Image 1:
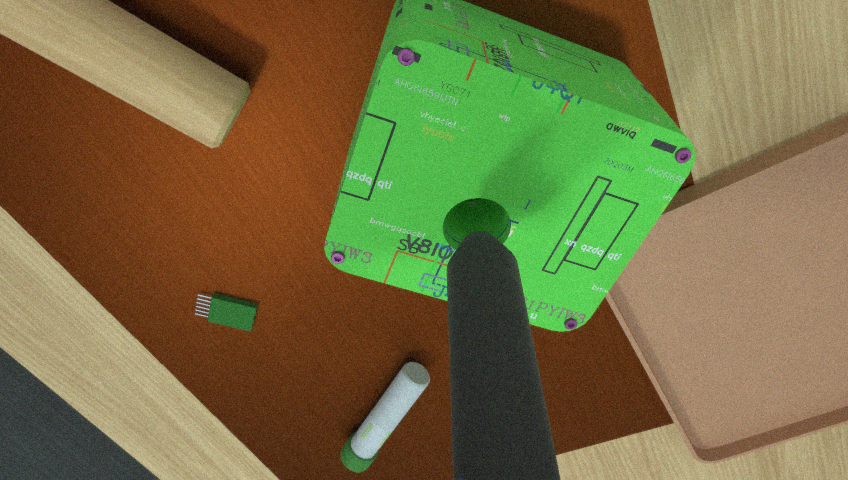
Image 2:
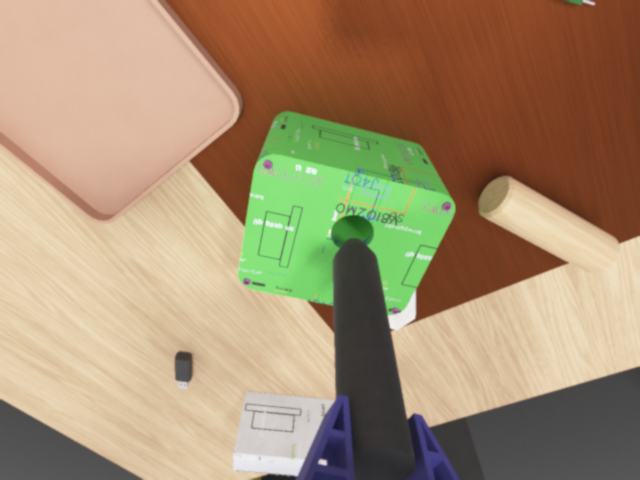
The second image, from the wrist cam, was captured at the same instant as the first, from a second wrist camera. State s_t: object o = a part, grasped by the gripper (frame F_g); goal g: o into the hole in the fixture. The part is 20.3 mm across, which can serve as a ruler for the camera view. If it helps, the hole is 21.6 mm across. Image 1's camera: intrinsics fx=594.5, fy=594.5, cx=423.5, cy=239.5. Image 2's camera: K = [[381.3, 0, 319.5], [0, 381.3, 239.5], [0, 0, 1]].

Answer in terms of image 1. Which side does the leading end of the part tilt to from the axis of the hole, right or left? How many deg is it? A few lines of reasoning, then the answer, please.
Leading end at (479, 246)
50 mm back along its center line: (493, 370)
If it were straight, that would be at (494, 370)
The difference has a component of 0.9 px left
At about 4.36 px/mm, that's 0.9 / 4.36 = 0.2 mm
Its rear end leans asin(0.2 / 50) = 0° that way
=> 0°
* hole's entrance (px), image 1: (476, 227)
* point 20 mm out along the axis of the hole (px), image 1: (481, 265)
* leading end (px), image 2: (353, 247)
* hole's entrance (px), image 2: (352, 233)
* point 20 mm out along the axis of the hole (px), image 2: (354, 257)
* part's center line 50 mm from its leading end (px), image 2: (361, 327)
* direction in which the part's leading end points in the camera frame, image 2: [0.01, -0.56, 0.83]
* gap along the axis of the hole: 11.1 mm
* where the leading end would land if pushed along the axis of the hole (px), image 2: (352, 234)
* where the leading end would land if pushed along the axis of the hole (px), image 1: (477, 226)
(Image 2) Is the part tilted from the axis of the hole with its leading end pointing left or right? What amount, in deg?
0°
